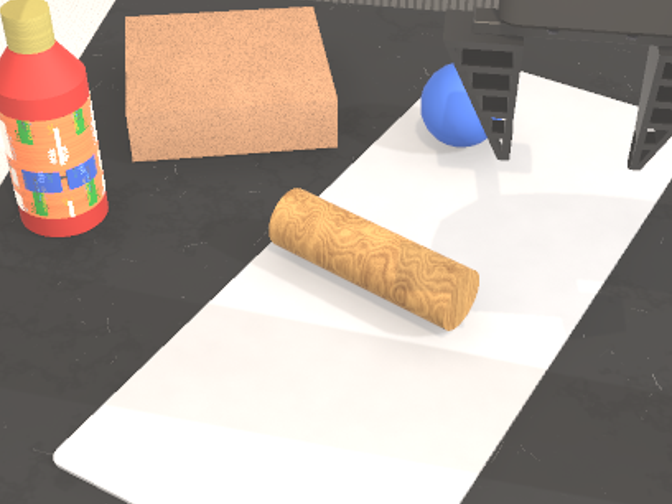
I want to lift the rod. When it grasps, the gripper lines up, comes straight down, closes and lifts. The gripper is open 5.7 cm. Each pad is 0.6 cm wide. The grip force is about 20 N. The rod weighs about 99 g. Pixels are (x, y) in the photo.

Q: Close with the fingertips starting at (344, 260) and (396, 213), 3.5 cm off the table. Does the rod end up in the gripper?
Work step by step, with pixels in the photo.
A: Way in: clear.
The fingers overlap it by 0.4 cm from their tips.
They meet a corner or a slope.
That's too steep for friction to hold.
Answer: No.
